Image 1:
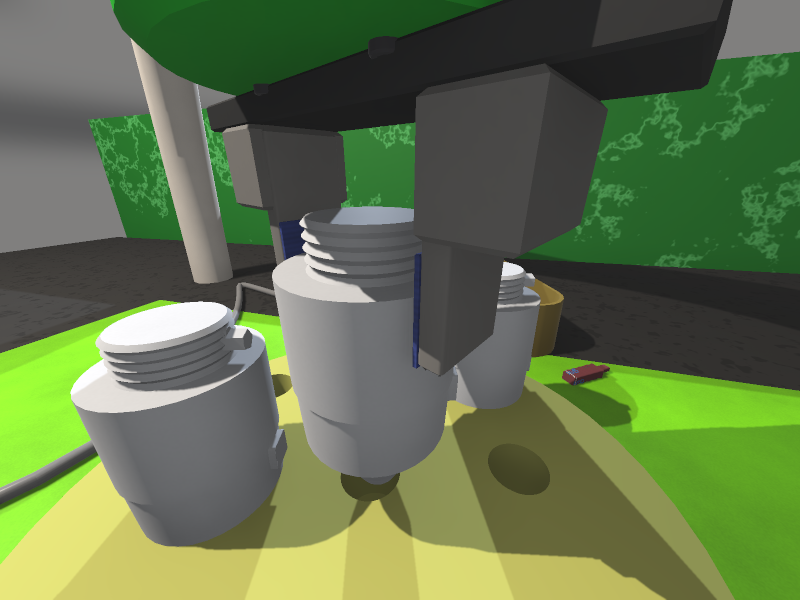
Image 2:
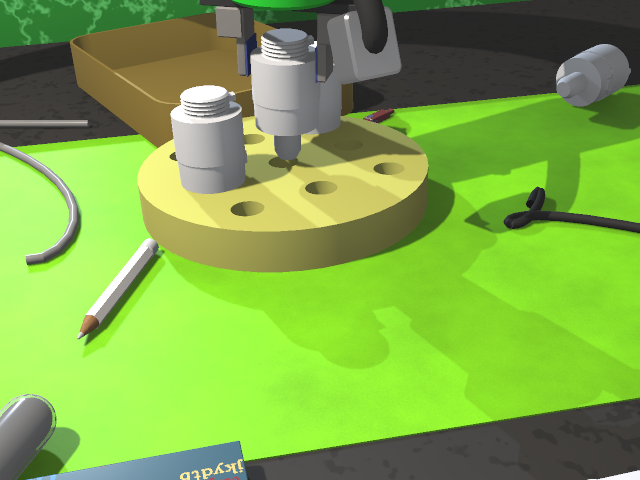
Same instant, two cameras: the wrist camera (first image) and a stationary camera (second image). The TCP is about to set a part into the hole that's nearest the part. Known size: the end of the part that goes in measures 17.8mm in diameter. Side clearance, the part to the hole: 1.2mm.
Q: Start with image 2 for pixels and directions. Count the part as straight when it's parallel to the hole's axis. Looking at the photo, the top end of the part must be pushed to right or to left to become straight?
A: left
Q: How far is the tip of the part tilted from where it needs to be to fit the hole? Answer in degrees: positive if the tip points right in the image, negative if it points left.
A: -1.7°
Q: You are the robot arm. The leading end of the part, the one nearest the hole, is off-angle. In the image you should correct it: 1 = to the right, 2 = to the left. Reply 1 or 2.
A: 1
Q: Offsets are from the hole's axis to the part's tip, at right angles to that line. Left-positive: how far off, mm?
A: -3 mm
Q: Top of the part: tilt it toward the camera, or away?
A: Away
